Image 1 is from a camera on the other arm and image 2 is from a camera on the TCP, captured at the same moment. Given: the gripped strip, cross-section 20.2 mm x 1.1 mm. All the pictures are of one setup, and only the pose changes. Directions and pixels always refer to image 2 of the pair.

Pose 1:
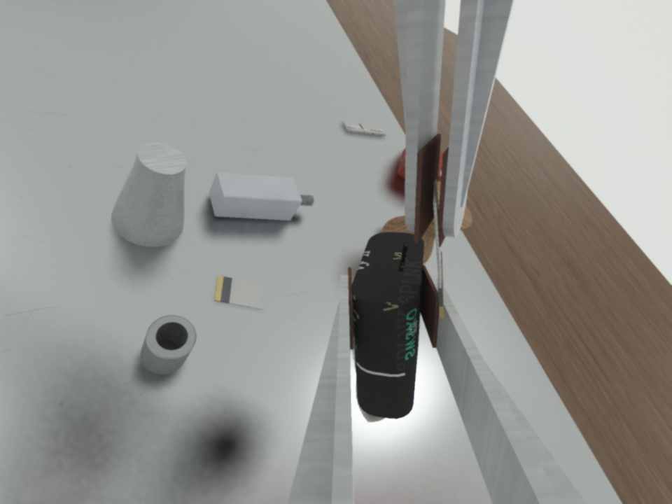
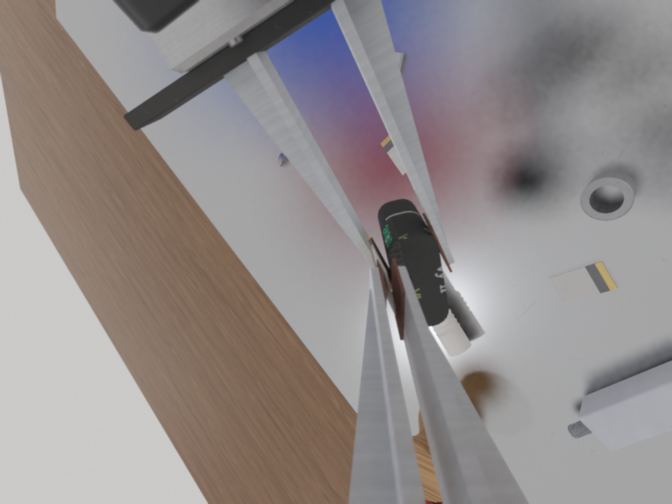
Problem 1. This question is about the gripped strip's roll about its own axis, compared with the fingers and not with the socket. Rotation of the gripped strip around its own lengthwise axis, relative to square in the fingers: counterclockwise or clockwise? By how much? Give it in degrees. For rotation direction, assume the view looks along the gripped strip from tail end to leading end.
counterclockwise, 13°

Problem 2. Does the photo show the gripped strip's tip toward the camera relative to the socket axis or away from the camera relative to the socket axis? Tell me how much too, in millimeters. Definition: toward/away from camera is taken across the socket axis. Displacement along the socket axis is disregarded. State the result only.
toward, 23.9 mm

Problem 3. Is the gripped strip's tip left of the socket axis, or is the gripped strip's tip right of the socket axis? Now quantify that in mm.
left, 12.6 mm

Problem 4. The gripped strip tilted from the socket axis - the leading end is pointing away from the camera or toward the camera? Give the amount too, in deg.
0°

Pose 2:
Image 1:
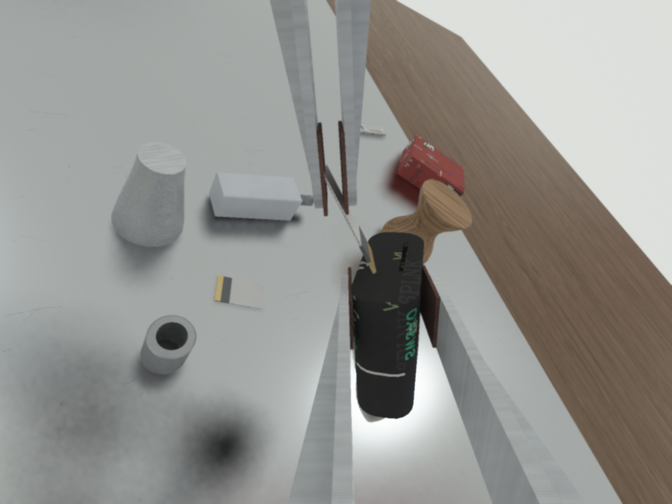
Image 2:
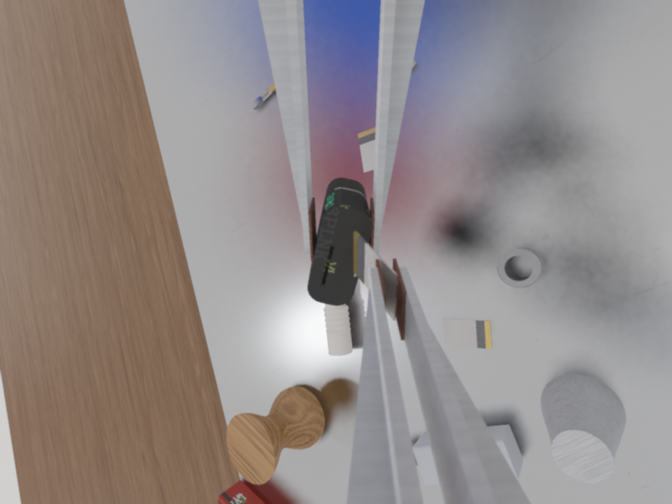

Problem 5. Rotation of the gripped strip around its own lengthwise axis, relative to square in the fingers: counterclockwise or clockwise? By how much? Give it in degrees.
clockwise, 2°

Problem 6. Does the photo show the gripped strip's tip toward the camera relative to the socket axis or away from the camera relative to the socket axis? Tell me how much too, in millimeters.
toward, 9.4 mm

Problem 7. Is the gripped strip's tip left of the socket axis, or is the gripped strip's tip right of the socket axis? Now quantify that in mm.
right, 11.9 mm

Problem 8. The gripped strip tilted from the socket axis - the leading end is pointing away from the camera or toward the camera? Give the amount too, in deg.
toward, 7°

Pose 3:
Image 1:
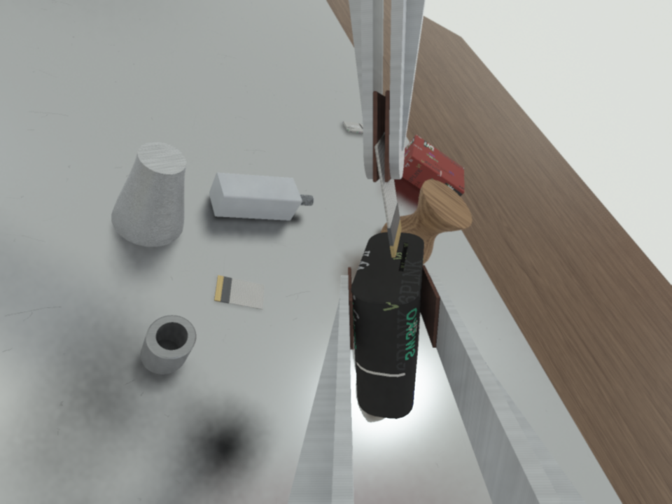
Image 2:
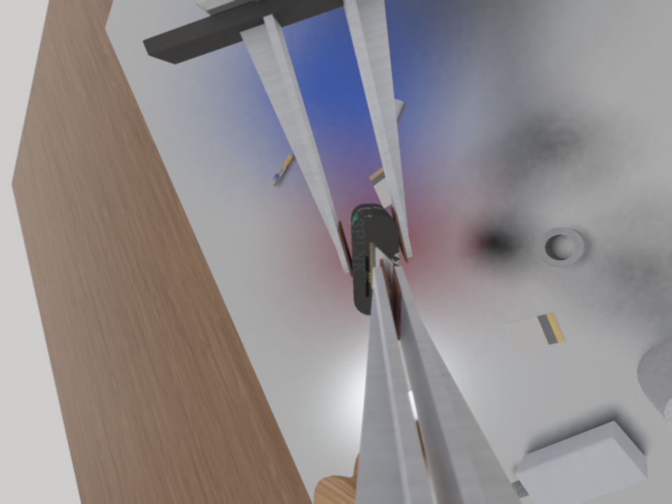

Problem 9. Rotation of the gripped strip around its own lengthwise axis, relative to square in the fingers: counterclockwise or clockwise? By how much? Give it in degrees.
0°

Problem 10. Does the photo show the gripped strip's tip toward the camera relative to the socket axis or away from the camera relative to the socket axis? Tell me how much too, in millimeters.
toward, 8.6 mm

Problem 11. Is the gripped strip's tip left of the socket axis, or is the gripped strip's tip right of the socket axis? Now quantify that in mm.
right, 3.0 mm

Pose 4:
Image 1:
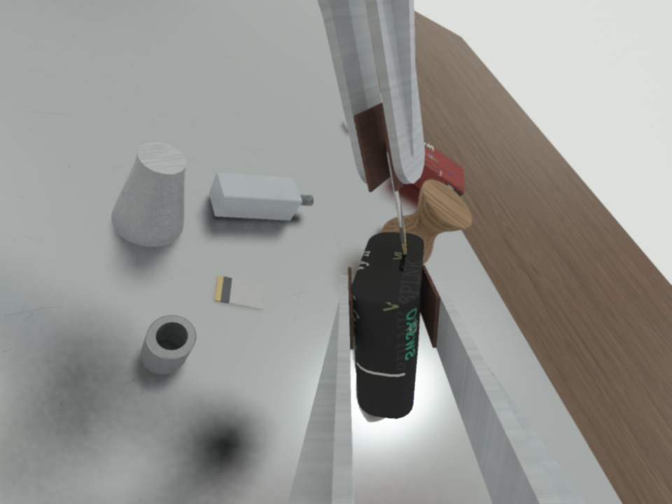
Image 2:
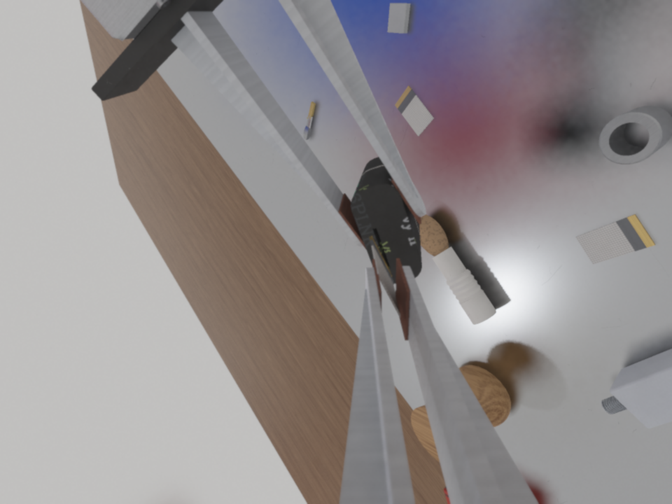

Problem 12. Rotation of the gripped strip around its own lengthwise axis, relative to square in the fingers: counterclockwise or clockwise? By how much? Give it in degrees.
counterclockwise, 25°

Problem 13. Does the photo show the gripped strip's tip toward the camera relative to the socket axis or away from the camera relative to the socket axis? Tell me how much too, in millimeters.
0.0 mm

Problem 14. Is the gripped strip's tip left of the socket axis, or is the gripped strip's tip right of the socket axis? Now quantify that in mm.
left, 0.2 mm

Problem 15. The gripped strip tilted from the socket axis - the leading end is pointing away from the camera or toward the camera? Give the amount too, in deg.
away, 4°
